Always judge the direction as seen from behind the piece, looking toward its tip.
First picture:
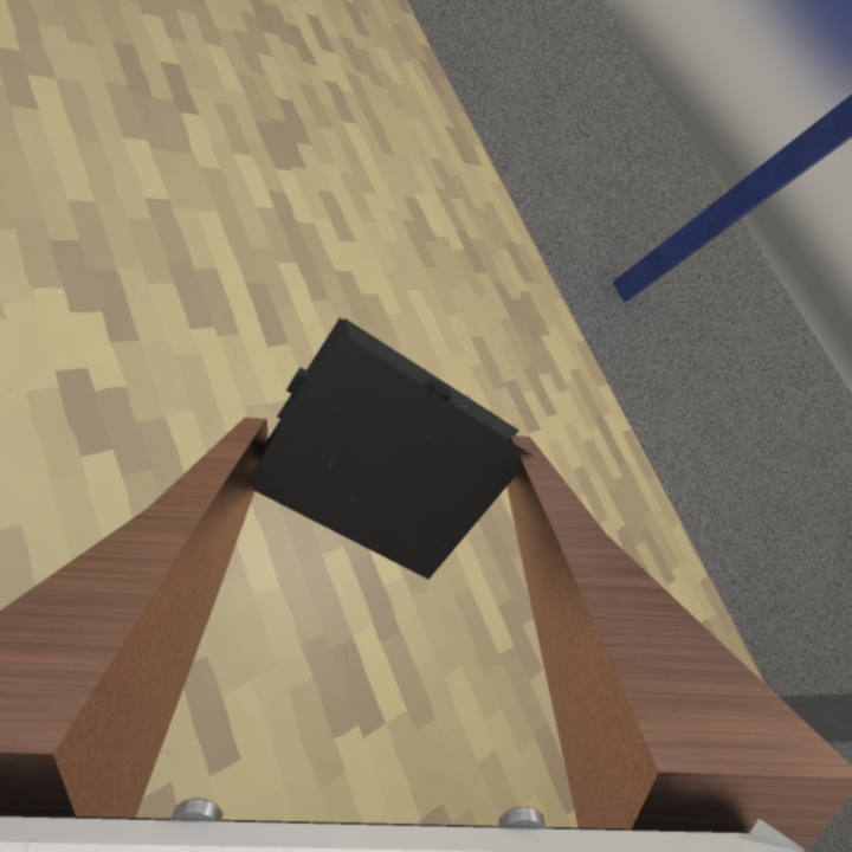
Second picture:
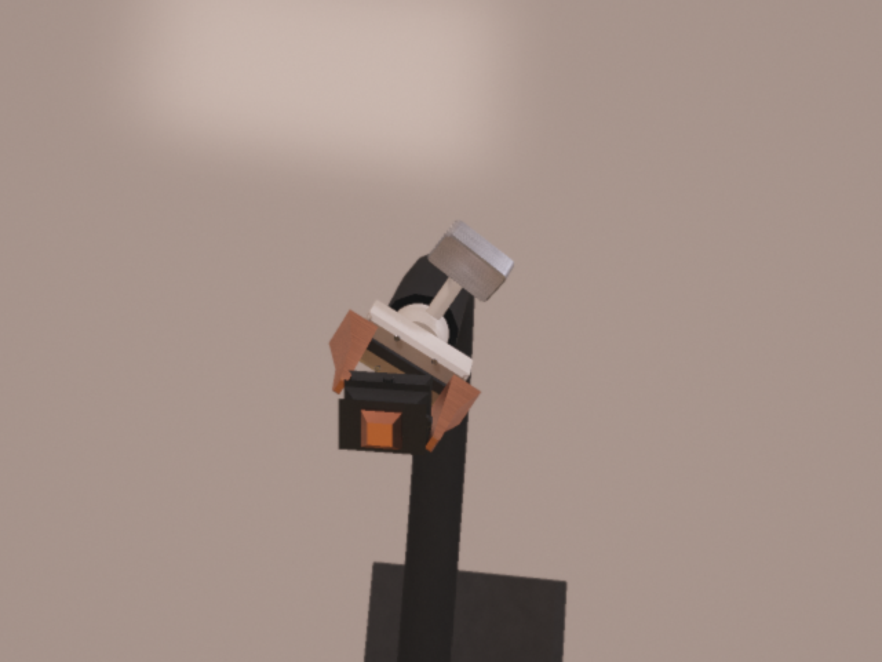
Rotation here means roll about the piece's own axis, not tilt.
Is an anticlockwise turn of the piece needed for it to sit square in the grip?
Yes

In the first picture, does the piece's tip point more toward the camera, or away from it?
Away
